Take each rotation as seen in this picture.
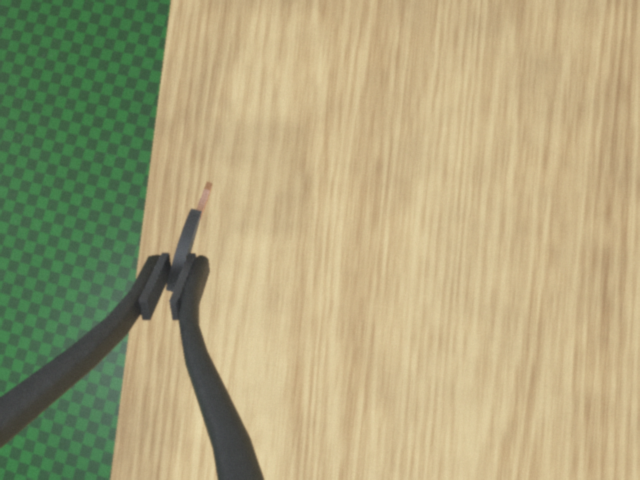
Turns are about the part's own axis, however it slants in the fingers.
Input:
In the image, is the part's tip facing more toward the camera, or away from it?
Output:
Away
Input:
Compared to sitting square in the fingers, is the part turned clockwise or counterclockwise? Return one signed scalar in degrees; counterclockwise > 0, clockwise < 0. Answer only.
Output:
-18.8
